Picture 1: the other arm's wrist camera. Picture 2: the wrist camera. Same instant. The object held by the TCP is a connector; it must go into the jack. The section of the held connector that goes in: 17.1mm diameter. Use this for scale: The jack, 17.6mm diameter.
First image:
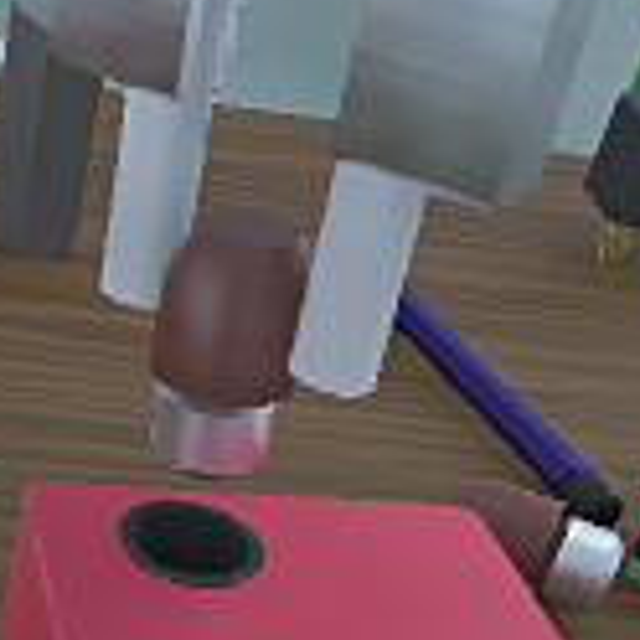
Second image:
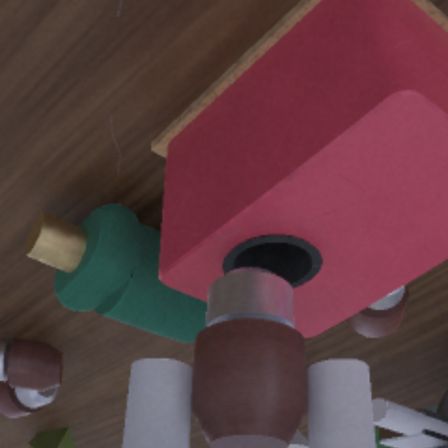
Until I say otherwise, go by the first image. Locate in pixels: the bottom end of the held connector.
(204, 460)

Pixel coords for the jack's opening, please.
(191, 541)

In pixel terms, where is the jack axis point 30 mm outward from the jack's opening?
(240, 354)

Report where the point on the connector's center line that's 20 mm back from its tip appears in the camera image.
(229, 333)

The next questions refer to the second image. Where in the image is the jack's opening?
(272, 265)

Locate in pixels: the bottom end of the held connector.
(250, 283)

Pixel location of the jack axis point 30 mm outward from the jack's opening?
(281, 390)

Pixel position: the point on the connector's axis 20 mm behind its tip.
(249, 372)

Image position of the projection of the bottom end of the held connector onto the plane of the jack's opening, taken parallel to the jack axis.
(249, 248)

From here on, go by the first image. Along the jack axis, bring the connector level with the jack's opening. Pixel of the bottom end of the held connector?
(191, 510)

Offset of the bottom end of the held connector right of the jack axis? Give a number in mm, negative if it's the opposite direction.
-1

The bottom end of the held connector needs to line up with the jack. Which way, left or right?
Right

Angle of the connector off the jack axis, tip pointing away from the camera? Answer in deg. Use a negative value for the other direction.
-0.7

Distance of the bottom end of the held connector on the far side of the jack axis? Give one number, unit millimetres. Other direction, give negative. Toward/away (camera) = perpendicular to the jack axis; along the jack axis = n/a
8

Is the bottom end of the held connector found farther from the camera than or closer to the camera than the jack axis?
Farther
